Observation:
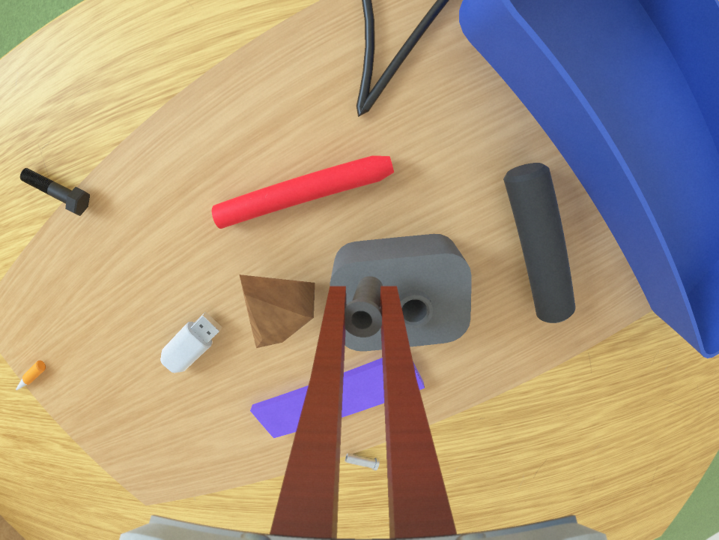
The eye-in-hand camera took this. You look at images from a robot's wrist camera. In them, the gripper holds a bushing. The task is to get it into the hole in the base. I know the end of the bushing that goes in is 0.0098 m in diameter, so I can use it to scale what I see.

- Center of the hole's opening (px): [414, 312]
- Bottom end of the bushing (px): [370, 288]
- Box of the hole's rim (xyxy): [401, 300, 427, 323]
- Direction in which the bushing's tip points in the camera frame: [0.13, -0.39, 0.91]

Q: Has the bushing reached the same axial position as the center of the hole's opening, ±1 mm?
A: No
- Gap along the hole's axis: 4.9 mm
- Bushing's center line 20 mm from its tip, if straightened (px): [371, 314]
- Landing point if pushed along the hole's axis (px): [370, 282]

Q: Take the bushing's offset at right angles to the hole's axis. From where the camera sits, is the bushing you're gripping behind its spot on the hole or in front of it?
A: In front

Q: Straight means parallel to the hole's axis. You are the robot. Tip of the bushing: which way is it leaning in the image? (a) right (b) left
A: a

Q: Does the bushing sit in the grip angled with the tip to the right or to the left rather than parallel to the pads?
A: Right
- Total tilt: 8°
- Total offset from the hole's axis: 22.3 mm
